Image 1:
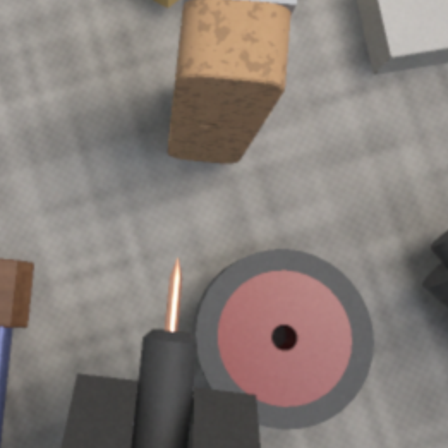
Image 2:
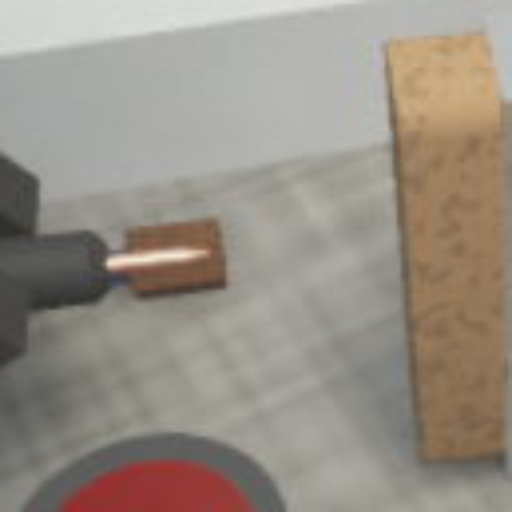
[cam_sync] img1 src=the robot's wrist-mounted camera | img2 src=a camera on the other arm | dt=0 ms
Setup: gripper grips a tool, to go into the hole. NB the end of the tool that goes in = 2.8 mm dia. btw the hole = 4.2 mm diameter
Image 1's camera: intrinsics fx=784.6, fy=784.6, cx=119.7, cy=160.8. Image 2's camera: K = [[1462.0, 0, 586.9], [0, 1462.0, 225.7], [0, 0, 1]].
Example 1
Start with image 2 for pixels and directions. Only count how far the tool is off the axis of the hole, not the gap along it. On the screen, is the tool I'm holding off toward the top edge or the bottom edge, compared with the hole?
top

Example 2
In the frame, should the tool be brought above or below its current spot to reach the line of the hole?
Below

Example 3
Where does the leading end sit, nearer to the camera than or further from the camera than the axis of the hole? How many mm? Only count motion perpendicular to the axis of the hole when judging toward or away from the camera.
Further, 3 mm
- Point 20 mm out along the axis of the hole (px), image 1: (199, 215)
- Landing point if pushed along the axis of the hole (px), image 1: (191, 123)
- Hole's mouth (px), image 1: (207, 125)
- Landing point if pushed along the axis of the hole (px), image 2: (399, 231)
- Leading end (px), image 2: (209, 253)
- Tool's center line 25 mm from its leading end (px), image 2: (41, 272)
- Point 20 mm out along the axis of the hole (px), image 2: (272, 263)
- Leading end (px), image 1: (177, 258)

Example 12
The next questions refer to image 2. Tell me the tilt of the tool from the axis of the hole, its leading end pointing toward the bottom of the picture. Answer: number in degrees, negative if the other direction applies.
0
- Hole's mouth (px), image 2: (401, 248)

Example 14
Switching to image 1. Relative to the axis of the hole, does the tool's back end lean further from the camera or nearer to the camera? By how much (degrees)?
0°
